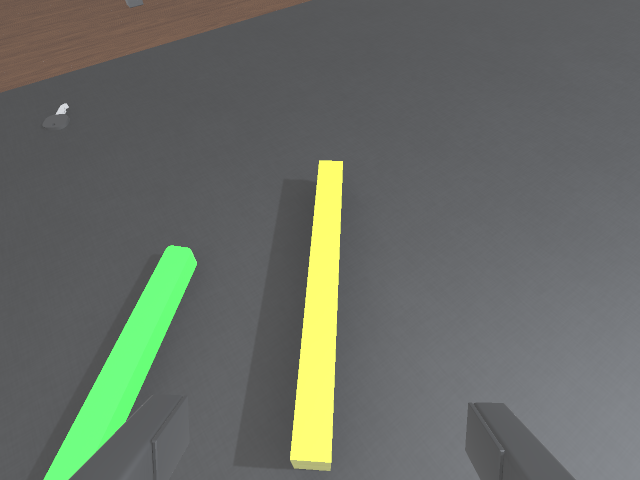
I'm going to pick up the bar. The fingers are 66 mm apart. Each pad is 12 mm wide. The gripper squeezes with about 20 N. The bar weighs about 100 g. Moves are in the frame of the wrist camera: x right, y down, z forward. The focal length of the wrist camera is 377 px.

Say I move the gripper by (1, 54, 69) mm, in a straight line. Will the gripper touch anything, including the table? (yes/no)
no

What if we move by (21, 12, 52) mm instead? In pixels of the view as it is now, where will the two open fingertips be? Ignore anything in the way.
(292, 385) and (469, 389)

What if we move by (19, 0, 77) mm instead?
(291, 336) and (441, 339)

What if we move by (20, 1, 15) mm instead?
(279, 394) and (516, 400)

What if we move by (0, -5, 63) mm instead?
(242, 331) and (405, 335)

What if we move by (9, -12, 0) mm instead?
(225, 367) and (503, 373)

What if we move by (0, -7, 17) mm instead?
(210, 366) and (442, 371)

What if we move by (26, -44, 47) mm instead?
(306, 236) and (489, 239)

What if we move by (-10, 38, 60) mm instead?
(215, 443) and (381, 448)
